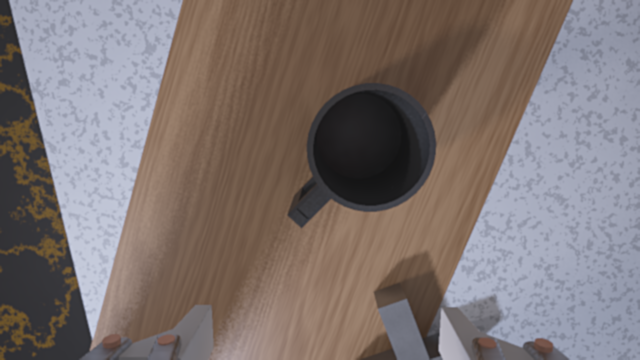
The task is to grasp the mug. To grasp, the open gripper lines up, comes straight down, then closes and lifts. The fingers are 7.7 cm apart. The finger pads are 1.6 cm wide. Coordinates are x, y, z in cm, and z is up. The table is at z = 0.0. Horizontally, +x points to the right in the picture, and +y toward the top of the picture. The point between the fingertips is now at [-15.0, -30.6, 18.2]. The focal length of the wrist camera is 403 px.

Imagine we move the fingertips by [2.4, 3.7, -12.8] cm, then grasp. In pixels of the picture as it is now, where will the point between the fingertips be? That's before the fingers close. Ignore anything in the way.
[364, 163]

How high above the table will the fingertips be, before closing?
5.4 cm

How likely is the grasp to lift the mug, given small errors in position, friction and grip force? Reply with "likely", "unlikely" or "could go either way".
likely

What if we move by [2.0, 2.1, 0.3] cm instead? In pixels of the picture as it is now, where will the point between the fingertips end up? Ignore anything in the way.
[387, 274]

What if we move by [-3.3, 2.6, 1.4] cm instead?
[213, 272]

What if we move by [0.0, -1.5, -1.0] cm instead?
[325, 351]

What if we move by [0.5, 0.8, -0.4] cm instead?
[341, 299]
